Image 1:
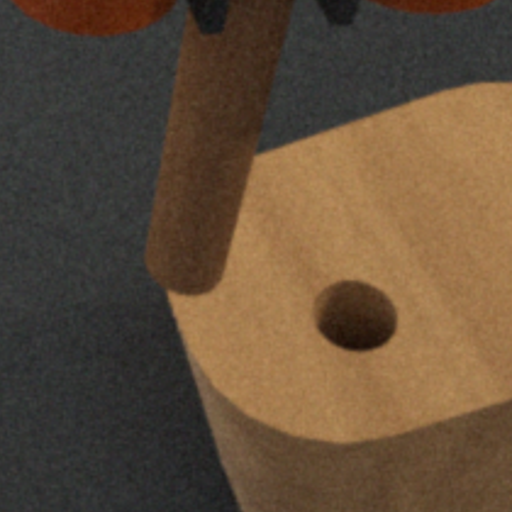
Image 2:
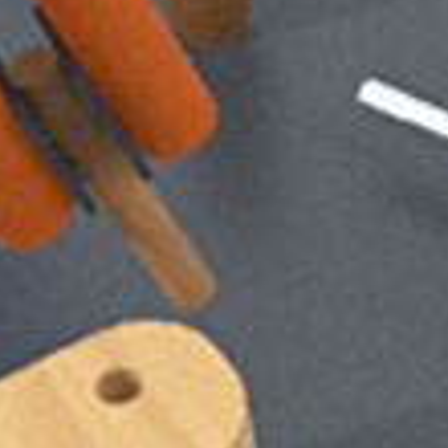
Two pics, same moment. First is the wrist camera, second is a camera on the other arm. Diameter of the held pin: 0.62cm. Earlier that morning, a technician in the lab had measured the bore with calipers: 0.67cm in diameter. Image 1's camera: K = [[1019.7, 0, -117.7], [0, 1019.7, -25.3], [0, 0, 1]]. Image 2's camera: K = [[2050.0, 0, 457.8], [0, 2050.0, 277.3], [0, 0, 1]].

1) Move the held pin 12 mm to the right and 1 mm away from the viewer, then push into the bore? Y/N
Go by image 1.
No. Swing the held pin's tail end 16° to the left and 3° toward the viewer, pivoting on its bottom. Then make that move, and guide it straight in.
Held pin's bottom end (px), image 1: (184, 262)
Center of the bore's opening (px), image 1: (354, 315)
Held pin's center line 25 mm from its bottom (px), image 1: (233, 33)
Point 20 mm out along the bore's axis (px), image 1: (337, 175)
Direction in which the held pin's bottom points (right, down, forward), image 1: [0.06, 0.77, 0.63]
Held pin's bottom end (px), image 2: (193, 289)
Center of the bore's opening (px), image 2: (118, 386)
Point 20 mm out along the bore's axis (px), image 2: (93, 283)
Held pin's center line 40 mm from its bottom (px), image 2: (58, 100)
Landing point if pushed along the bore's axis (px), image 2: (205, 354)
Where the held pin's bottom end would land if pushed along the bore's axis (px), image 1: (207, 342)

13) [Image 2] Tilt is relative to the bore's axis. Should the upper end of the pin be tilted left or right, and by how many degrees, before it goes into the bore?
Right, 16 degrees

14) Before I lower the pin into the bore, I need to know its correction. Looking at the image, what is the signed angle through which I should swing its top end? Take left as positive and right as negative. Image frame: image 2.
-16°
